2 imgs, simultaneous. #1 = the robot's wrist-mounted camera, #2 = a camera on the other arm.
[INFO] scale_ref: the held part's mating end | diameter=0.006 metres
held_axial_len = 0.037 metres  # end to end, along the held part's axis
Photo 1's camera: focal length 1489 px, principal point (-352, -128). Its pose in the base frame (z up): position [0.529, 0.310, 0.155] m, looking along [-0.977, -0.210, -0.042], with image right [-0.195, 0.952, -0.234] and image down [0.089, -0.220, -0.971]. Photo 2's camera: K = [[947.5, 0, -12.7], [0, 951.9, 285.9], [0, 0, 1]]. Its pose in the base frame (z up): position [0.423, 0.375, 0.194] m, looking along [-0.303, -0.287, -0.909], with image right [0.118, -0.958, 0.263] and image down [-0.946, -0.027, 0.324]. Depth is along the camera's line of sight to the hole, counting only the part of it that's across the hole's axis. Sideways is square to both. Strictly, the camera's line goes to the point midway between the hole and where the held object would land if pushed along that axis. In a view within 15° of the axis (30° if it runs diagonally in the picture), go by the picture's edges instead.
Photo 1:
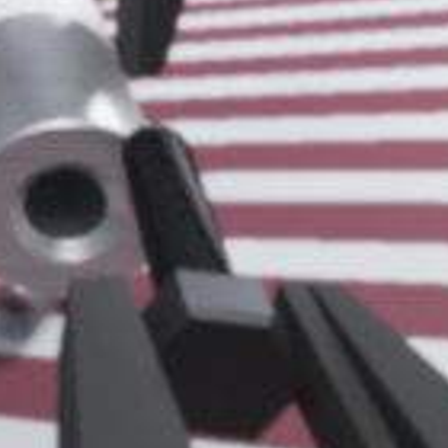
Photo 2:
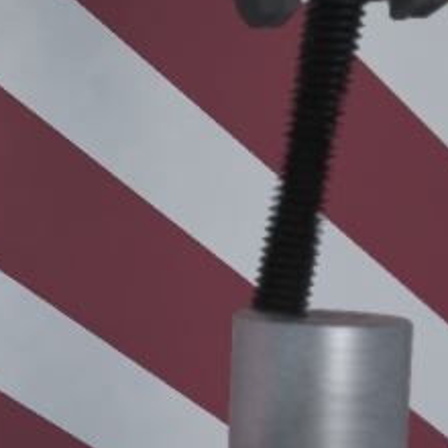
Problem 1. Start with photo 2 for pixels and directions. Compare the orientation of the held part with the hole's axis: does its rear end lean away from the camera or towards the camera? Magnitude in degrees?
towards, 5°
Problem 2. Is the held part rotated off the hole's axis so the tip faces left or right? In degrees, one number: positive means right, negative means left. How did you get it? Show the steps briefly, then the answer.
Tip at (278, 313)
30 mm back along its center line: (335, 10)
If it were straight, that would be at (291, 13)
The difference has a component of 43.7 px right
At about 10.78 px/mm, that's 43.7 / 10.78 = 4.1 mm
Its rear end leans asin(4.1 / 30) = 8° that way, so its tip points left
Answer: -8
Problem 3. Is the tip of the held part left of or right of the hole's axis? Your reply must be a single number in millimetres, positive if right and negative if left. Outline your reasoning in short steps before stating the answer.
Tip at (278, 313), hole at (320, 315)
Gap along the axis ≈ 0.6 mm
Pushed straight in, it lands at (277, 319)
Its miss has a component of 42.7 px left
Scale that way ≈ 9.98 px/mm
Offset = 42.7 / 9.98 = 4.3 mm
Answer: -4.3
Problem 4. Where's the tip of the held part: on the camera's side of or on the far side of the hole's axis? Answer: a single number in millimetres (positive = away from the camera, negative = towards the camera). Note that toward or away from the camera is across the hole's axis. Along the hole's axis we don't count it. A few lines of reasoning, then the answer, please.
Photo 2: tip at (278, 313), hole at (320, 315)
Photo 1: tip at (155, 153), hole at (67, 212)
Let g be the gap along the axis, d the offset away from photo 2's camera, and s the offset to the right in photo 2
s ≈ -4.3 mm
In photo 2 it looks -0.1 mm out along the axis: 1.0 g + 0.08 d = -0.1
In photo 1 it looks -3.3 mm out along the axis: 0.55 g + 0.66 d - 0.51 s = -3.3
Solving: g = 0.6 mm, d = -8.8 mm
Answer: -8.8
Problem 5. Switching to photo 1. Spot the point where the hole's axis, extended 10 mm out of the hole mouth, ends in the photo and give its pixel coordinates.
(86, 278)
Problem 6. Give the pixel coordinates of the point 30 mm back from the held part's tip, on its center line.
(206, 326)
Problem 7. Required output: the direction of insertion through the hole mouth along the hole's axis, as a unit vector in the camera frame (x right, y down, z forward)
[0.11, -0.33, 0.94]
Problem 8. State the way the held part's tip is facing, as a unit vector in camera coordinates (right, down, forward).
[0.21, -0.22, 0.95]
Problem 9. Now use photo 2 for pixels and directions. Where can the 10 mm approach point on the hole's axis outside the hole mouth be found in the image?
(325, 222)
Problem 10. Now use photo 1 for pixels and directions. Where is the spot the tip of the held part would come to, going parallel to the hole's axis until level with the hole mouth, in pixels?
(154, 150)
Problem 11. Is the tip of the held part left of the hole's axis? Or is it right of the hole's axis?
right
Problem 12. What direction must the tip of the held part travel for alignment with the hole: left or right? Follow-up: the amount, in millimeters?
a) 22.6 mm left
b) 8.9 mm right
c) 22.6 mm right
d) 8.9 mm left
d
